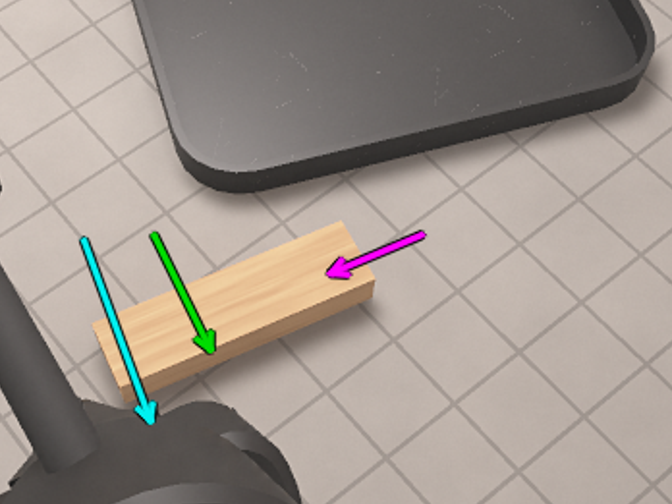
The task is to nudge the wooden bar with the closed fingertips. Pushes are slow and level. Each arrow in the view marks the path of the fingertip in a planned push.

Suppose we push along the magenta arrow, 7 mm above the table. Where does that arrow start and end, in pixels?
From (422, 234) to (330, 273)

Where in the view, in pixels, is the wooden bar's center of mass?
(235, 310)

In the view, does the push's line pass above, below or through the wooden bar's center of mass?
Through it

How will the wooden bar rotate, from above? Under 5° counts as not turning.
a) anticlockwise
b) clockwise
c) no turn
c
